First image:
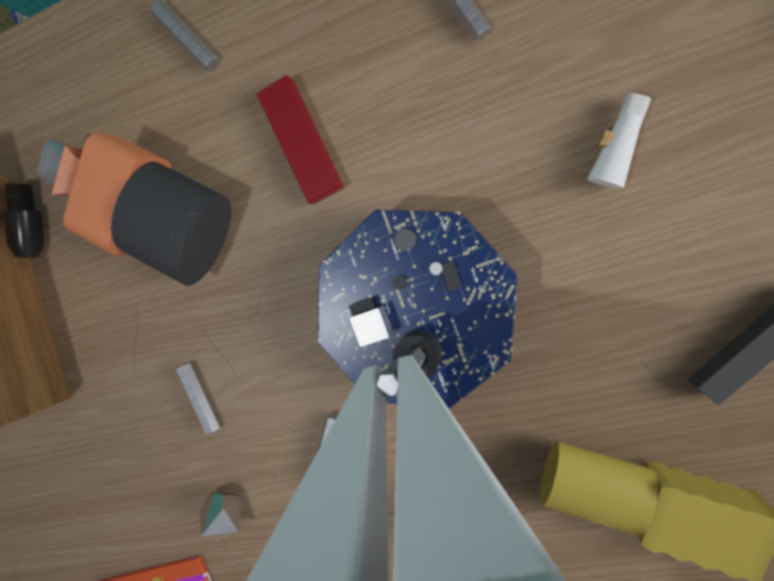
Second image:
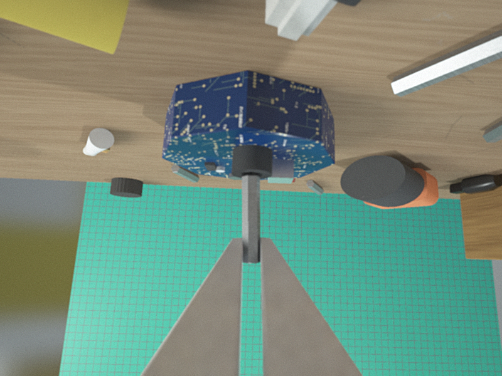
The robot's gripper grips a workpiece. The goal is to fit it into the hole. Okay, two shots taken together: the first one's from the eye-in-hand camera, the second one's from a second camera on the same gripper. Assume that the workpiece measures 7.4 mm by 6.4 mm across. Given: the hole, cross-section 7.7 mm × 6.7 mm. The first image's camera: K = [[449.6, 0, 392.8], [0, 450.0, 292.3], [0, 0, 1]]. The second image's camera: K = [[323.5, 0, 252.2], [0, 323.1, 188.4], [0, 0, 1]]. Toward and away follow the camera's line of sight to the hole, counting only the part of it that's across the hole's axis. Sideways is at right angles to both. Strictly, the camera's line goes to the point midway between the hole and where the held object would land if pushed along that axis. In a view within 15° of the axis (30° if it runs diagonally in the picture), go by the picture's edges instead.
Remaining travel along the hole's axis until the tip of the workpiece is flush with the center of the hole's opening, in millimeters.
0 mm
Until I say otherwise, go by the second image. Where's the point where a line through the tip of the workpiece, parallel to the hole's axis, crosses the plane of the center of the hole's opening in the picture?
(251, 175)
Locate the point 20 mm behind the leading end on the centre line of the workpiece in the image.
(251, 225)
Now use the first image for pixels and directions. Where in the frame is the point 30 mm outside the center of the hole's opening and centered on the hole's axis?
(398, 388)
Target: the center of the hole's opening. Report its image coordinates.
(415, 358)
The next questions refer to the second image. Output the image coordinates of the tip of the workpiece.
(250, 176)
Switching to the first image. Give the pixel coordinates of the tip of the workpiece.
(415, 356)
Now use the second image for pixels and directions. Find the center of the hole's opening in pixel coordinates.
(251, 174)
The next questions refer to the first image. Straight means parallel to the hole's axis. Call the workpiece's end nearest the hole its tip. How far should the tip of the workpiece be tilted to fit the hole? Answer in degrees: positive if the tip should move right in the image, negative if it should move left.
-4°
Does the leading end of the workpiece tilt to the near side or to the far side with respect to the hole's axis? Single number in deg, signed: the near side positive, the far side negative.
-1
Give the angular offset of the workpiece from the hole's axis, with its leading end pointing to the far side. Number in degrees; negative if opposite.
+1
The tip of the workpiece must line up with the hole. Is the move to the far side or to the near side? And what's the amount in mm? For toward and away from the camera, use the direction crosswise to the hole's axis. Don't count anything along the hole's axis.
far side, 1 mm
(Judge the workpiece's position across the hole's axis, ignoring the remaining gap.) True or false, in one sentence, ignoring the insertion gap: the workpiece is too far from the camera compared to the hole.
False, it is not too far from the camera.
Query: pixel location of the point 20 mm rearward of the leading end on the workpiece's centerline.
(401, 371)
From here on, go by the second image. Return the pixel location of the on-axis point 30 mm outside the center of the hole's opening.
(248, 250)
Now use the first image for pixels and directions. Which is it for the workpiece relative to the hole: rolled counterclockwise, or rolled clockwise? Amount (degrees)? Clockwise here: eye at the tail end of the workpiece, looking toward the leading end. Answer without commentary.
counterclockwise, 20°
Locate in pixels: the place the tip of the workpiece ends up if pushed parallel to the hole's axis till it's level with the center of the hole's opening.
(415, 355)
